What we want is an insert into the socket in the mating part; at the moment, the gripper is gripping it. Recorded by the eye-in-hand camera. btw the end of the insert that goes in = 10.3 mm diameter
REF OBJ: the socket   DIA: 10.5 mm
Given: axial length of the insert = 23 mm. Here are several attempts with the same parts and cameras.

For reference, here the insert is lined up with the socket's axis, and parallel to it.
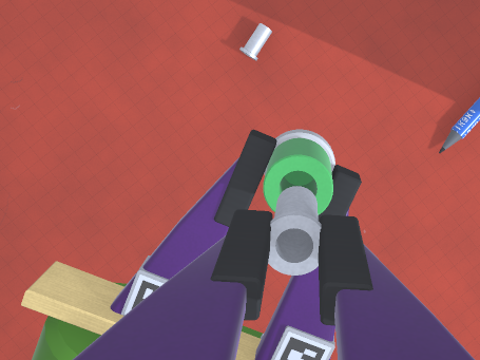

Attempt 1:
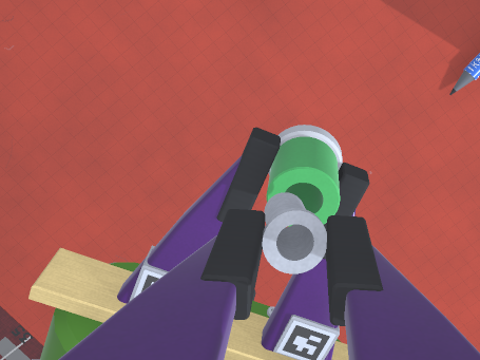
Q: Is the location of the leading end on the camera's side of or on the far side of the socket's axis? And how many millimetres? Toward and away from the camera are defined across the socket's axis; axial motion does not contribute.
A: far side, 0.4 mm
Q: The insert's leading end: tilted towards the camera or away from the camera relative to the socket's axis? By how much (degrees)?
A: away, 18°
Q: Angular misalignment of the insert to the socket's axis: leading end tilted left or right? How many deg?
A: left, 8°
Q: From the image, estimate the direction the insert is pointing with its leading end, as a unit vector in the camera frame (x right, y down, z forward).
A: [-0.14, -0.15, 0.98]
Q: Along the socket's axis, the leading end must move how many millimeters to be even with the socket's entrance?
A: 5.8 mm

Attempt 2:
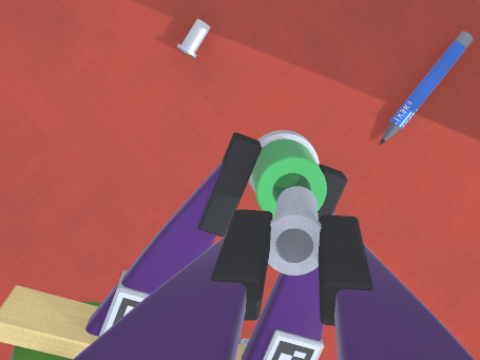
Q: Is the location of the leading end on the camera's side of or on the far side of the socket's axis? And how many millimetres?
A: 0.0 mm
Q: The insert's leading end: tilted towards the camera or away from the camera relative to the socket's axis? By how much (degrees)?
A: away, 4°
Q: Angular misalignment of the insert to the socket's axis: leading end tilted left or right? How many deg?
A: right, 9°
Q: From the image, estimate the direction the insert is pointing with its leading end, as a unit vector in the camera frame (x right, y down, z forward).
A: [0.00, -0.26, 0.97]
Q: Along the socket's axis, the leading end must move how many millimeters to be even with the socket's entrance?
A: 9.8 mm
